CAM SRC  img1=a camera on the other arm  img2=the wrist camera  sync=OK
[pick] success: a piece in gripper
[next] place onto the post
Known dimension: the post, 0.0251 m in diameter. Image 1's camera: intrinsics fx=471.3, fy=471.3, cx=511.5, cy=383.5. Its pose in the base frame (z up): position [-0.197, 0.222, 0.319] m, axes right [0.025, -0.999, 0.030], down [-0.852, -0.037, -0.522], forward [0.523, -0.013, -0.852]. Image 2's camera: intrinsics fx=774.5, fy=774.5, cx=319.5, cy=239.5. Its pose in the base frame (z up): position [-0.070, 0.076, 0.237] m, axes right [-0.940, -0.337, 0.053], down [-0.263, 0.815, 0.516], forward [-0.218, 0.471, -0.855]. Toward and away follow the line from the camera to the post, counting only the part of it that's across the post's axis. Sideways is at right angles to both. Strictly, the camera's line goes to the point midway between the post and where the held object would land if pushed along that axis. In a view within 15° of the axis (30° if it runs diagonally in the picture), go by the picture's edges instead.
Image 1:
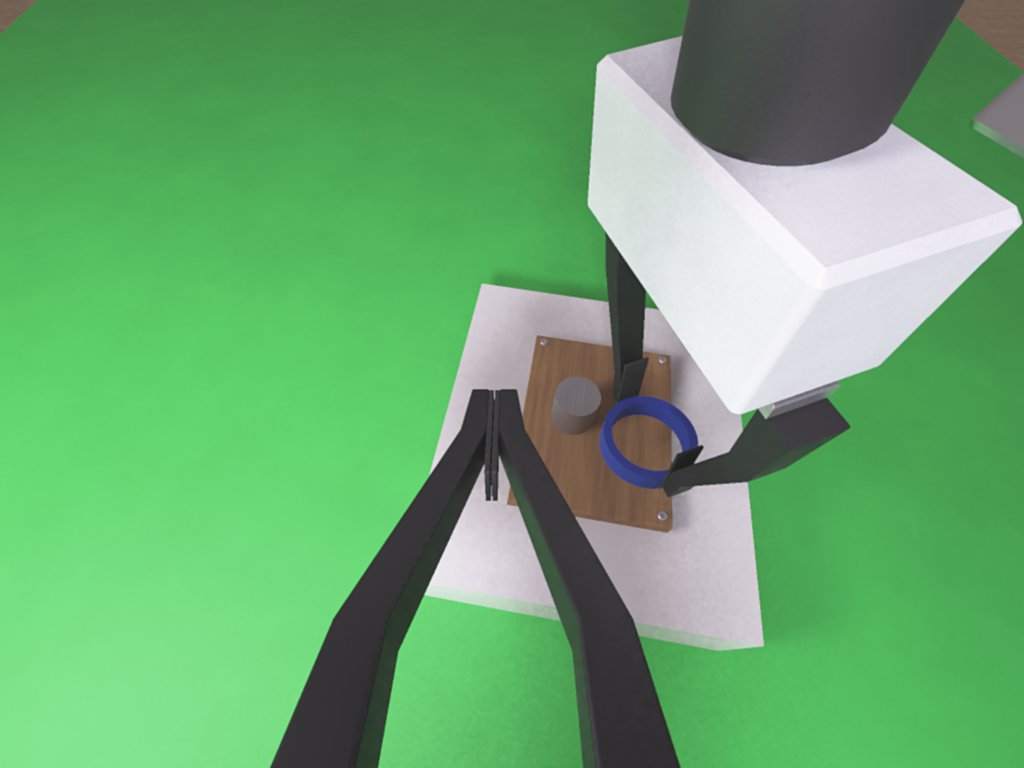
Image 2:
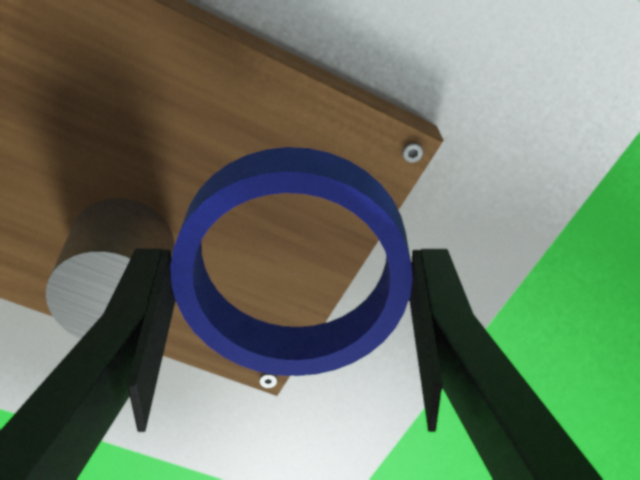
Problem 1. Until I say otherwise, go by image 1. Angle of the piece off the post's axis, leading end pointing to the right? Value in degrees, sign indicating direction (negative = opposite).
1.7

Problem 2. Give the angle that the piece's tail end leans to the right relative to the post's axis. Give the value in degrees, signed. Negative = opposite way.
-1.7

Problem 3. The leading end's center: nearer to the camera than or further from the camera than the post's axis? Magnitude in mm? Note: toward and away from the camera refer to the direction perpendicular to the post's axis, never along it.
Nearer, 16.9 mm

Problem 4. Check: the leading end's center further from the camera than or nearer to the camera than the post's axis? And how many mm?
Nearer, 16.9 mm

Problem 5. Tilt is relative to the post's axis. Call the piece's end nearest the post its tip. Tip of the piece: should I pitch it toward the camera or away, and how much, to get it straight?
Away, 3.9°

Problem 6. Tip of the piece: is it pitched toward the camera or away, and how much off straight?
Toward, 3.9°
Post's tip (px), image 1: [578, 395]
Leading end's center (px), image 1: [644, 446]
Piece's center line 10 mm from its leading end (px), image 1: [650, 436]
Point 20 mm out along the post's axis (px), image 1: [583, 376]
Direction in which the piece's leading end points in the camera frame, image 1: [-0.03, 0.58, 0.81]
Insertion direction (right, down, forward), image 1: [-0.03, 0.52, 0.85]
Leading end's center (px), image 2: [294, 251]
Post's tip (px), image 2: [104, 300]
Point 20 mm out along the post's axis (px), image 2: [86, 359]
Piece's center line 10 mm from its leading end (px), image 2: [291, 278]
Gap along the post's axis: 9.3 mm
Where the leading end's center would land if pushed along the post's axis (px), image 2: [292, 227]
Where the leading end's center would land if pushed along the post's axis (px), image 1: [639, 453]

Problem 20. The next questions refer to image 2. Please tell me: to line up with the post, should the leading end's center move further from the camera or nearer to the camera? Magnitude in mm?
Further, 25.2 mm

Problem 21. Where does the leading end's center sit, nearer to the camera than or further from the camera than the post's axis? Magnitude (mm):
Nearer, 25.2 mm

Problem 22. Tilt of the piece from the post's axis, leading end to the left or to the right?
Right
